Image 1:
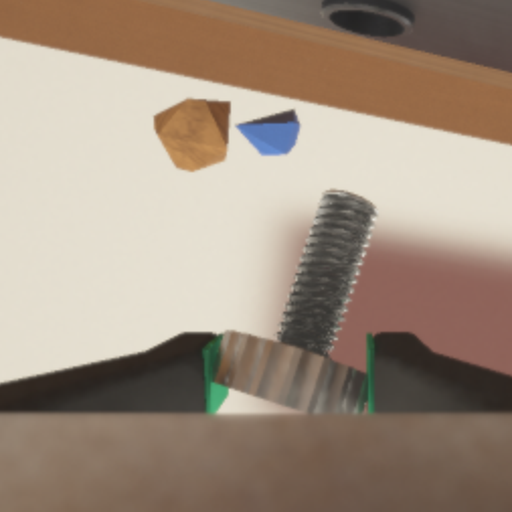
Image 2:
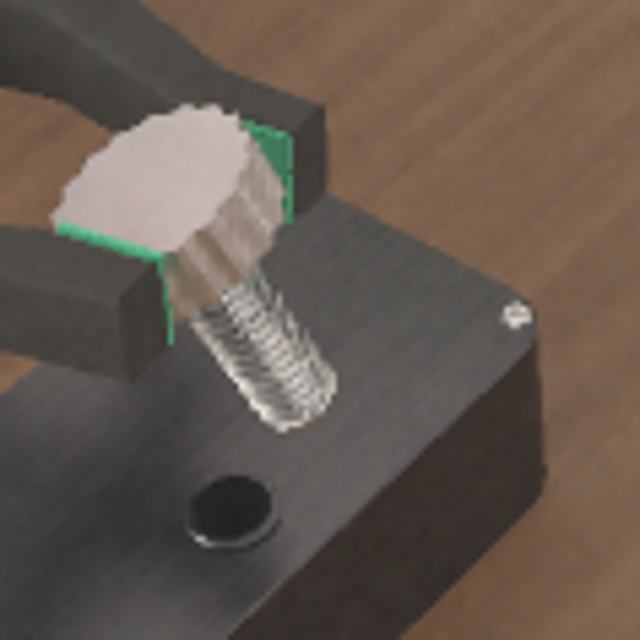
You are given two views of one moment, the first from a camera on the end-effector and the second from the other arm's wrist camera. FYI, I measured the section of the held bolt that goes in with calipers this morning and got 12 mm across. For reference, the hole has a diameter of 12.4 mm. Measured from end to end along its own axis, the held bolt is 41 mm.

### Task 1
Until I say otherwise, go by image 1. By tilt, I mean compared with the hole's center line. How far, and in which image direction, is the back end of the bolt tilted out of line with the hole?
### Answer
9.1° to the left
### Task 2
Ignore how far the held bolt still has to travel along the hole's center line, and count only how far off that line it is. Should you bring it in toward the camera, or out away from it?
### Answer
In toward the camera
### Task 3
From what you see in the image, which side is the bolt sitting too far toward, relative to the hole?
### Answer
The right
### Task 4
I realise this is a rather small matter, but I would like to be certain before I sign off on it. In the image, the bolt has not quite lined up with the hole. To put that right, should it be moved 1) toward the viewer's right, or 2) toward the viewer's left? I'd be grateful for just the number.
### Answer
2
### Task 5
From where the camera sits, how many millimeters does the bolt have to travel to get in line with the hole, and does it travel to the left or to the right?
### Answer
2 mm, to the left
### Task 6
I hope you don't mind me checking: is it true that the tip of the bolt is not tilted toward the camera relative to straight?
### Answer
Yes
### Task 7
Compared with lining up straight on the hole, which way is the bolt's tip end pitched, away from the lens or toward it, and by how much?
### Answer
Away from the lens, 18.0°
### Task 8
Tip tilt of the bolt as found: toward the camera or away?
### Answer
As found, the tip is tilted 18.0° away from the camera.
